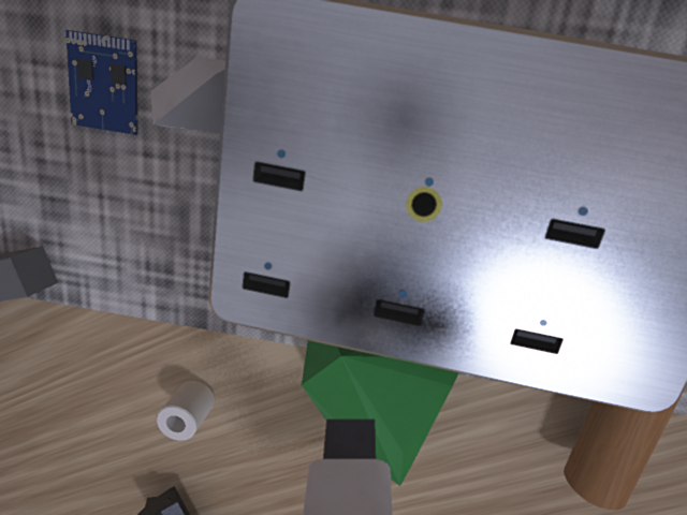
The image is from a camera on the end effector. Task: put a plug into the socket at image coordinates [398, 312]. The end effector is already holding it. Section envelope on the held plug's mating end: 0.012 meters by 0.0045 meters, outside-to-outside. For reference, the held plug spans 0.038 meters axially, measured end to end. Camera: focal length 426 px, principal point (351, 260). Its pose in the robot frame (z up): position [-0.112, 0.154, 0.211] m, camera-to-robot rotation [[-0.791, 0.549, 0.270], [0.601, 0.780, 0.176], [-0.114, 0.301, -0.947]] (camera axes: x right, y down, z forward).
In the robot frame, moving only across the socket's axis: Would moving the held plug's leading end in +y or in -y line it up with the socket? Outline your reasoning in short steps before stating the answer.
Move right ≈ 8.8 mm, along [-0.74, 0.67, 0.00]
Move away from the camera ≈ -25.8 mm, along [0.67, 0.74, 0.00]
y: 8.8 × 0.67 + -25.8 × 0.74 = -13.2 mm
Answer: -y
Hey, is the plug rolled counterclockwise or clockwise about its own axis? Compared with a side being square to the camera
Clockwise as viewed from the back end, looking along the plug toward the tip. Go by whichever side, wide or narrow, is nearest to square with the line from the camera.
Counterclockwise
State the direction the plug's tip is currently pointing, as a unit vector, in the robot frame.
[-0.10, -0.27, -0.96]
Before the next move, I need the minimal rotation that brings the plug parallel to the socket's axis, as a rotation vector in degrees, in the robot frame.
[15, -6, 0]
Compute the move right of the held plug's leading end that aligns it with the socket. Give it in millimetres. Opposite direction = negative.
8.8
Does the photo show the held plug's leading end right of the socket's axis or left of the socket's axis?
Left
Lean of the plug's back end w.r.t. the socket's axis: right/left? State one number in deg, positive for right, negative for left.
6
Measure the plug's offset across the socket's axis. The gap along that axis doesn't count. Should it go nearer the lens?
Yes
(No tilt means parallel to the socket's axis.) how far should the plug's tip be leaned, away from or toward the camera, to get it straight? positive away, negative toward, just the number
+15°
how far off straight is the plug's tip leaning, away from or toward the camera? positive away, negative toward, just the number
-15°
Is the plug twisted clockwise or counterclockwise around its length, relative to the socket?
Counterclockwise
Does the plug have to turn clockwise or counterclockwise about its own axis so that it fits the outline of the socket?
Clockwise
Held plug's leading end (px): (351, 424)
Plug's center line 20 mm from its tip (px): (348, 507)
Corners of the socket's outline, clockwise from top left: (376, 298), (425, 308), (421, 326), (372, 316)
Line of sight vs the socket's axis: 25°
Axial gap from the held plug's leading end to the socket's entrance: 12.6 mm
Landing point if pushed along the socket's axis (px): (356, 393)
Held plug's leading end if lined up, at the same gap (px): (398, 335)
